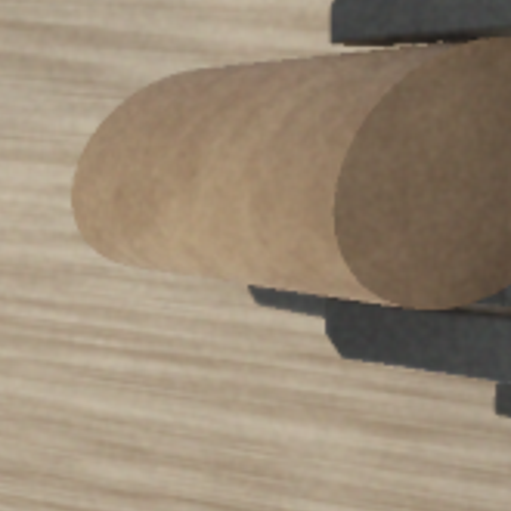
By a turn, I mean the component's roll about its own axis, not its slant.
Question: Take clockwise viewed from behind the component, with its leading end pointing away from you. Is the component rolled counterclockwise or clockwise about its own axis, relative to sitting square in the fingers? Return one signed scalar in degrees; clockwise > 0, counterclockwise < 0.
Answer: -27
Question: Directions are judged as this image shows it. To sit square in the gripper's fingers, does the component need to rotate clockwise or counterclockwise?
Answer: clockwise
